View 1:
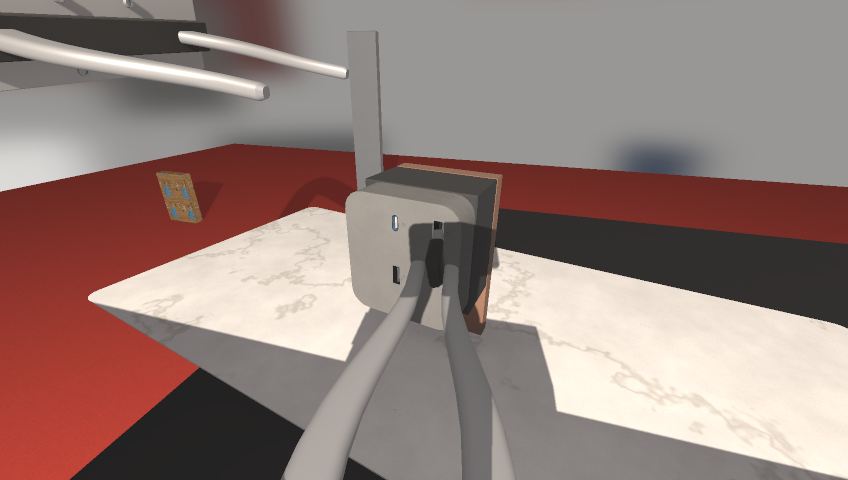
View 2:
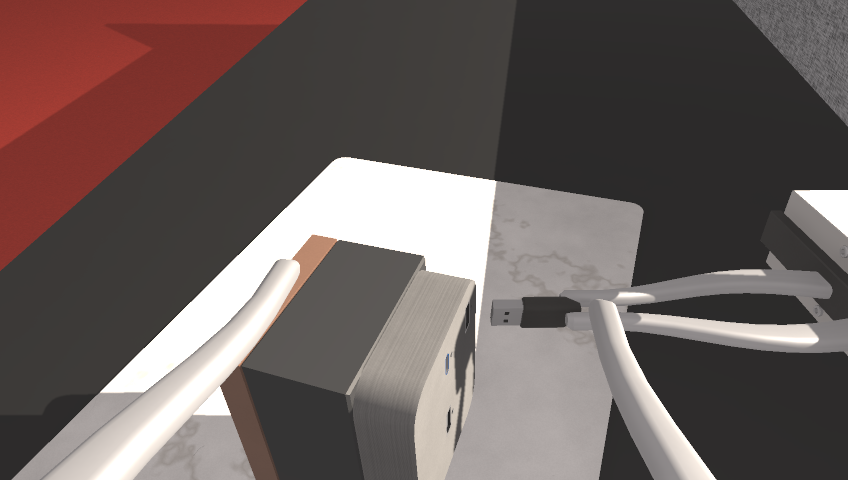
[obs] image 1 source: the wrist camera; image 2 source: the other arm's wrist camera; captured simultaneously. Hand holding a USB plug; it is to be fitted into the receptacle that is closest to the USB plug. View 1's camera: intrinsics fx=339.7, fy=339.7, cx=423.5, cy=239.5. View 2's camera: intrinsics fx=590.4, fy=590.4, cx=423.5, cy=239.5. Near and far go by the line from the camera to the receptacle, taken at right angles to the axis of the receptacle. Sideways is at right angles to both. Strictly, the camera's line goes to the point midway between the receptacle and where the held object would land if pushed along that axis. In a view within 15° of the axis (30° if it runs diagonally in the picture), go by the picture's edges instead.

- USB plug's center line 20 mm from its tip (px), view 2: (541, 312)
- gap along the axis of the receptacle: 9 mm
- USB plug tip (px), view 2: (491, 312)
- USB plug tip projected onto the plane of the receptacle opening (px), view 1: (446, 233)
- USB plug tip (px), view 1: (439, 240)
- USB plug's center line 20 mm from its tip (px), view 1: (436, 260)
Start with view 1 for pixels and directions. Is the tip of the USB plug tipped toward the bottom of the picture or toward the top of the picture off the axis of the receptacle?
up
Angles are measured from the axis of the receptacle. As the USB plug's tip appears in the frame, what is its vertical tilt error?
Tip tilted up
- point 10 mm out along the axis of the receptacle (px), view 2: (491, 321)
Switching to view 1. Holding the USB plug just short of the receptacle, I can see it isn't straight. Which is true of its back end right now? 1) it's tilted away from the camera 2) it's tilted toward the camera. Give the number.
2
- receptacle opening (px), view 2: (467, 316)
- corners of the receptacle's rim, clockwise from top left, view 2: (468, 301), (468, 323), (465, 331), (465, 309)
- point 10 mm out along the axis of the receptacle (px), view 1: (429, 239)
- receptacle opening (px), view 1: (437, 232)
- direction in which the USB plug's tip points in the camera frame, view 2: [-1.00, 0.01, 0.00]
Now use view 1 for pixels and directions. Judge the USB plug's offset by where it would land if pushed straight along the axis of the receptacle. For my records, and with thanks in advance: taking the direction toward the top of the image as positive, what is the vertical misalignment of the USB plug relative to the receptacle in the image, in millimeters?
-4 mm
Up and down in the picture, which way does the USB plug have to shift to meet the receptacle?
Up
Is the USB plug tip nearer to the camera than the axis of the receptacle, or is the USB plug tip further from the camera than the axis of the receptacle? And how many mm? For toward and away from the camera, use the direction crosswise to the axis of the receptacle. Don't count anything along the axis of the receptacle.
nearer, 3 mm
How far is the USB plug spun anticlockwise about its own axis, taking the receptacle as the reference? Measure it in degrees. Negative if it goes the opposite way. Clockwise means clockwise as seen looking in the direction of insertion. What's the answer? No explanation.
9
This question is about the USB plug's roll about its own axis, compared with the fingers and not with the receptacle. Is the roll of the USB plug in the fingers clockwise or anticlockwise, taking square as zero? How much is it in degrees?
anticlockwise, 14°
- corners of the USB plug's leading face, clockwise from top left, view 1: (433, 229), (442, 228), (445, 250), (436, 250)
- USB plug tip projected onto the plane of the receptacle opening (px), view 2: (470, 308)
